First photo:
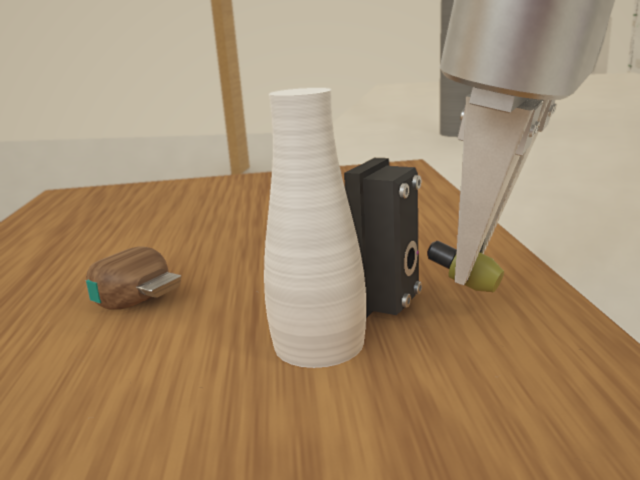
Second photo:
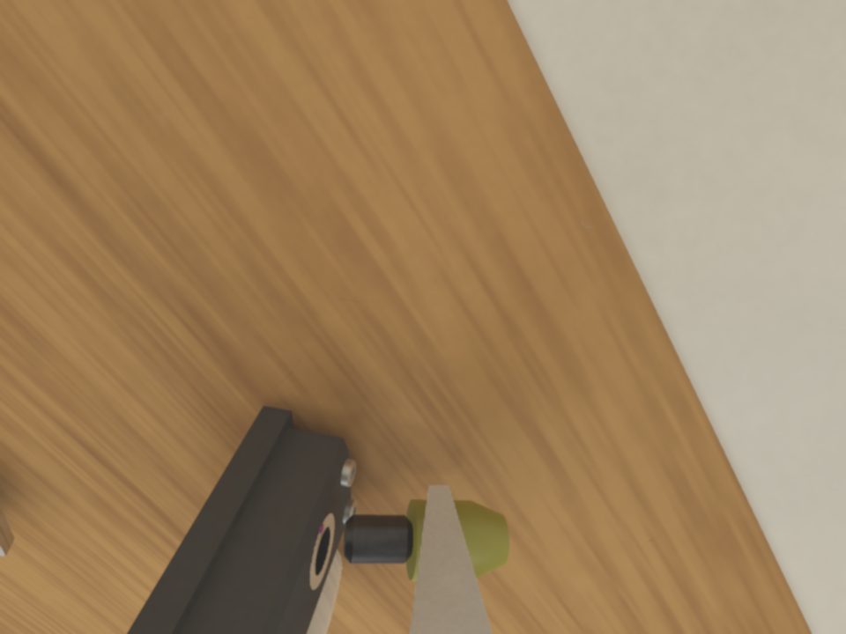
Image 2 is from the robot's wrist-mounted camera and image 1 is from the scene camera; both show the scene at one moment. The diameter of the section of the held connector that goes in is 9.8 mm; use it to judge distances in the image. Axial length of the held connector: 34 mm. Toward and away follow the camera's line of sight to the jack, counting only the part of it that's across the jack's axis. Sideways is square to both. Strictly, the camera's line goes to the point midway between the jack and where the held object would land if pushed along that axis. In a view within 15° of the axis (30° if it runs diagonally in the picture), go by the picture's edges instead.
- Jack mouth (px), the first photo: [410, 258]
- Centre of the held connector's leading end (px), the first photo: [430, 248]
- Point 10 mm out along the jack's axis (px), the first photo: [431, 261]
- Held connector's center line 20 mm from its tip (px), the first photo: [469, 267]
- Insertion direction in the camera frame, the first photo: [-0.87, -0.11, 0.48]
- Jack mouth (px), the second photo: [322, 550]
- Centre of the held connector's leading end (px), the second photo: [344, 538]
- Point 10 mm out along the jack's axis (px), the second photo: [366, 559]
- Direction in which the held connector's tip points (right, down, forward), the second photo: [-0.98, -0.06, -0.17]
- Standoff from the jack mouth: 6.1 mm
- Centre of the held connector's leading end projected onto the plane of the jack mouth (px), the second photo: [316, 533]
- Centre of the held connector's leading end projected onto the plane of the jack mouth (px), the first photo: [418, 247]
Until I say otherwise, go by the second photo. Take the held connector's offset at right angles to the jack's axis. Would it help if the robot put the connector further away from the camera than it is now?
Yes
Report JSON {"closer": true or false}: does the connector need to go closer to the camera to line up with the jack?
{"closer": false}
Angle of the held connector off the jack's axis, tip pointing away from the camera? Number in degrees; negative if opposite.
-15
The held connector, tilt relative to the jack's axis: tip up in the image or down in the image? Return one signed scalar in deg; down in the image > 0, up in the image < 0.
11
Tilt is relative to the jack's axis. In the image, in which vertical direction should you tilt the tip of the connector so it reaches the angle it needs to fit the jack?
Up
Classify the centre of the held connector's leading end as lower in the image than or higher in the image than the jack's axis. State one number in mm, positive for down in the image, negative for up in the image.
-3.2
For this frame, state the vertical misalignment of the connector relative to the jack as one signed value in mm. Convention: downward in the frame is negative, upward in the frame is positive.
+3.2 mm
